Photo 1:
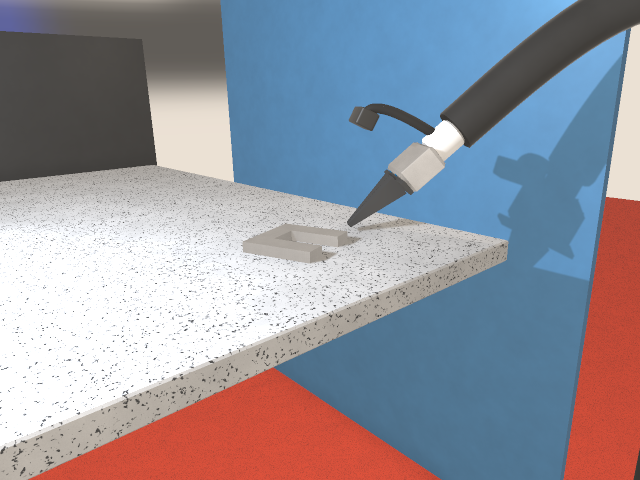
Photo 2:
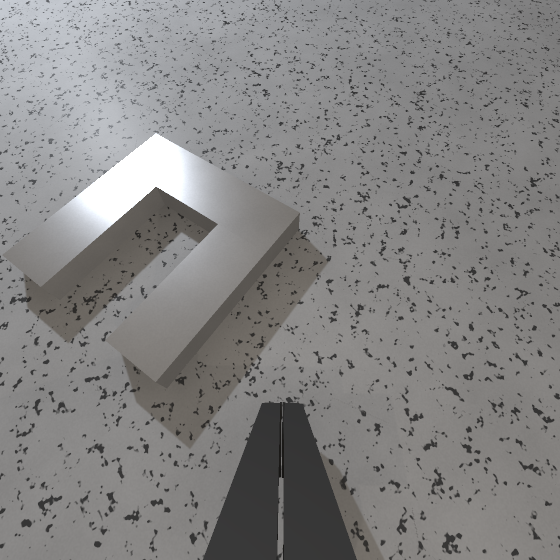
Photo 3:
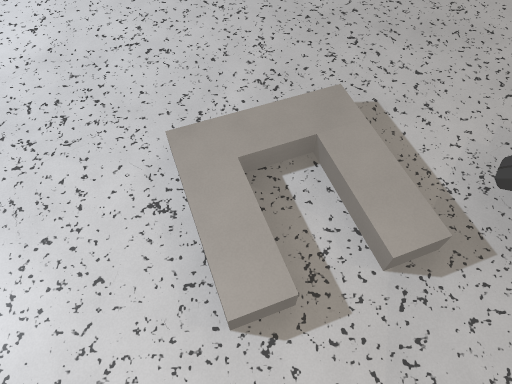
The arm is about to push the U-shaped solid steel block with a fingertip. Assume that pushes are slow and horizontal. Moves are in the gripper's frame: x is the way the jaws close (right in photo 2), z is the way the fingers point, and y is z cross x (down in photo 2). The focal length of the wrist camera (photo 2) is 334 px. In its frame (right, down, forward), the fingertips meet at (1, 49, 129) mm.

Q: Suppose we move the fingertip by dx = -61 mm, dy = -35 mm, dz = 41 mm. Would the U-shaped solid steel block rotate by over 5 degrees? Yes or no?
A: Yes
